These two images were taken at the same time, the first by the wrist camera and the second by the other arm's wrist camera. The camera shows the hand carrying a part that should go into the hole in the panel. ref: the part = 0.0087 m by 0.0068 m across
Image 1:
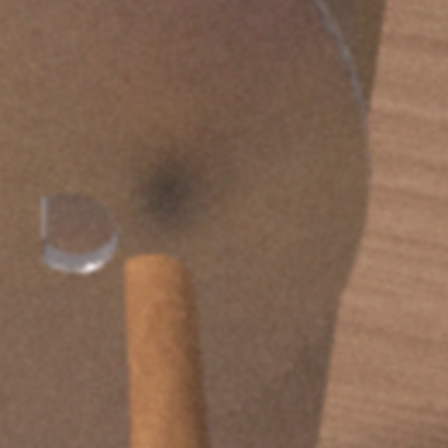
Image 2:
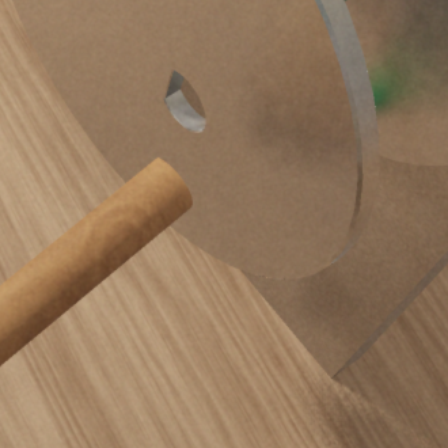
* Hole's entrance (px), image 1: (71, 232)
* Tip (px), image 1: (151, 288)
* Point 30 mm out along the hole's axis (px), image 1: (39, 413)
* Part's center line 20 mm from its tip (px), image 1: (159, 428)
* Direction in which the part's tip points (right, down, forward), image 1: [0.09, -0.53, 0.84]
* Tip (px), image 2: (169, 182)
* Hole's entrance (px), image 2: (181, 100)
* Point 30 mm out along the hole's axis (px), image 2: (0, 213)
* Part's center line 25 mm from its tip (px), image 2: (25, 300)
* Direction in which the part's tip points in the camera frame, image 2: [0.76, -0.60, 0.24]
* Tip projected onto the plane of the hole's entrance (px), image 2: (223, 147)
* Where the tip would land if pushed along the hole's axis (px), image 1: (156, 237)
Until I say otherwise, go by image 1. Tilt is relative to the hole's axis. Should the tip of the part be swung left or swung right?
It should be swung right.
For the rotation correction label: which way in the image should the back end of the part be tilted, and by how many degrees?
Left, 6°
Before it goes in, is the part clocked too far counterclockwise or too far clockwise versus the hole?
counterclockwise
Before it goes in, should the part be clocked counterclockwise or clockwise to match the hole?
clockwise
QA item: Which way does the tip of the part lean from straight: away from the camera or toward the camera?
The tip leans 3° toward the camera.
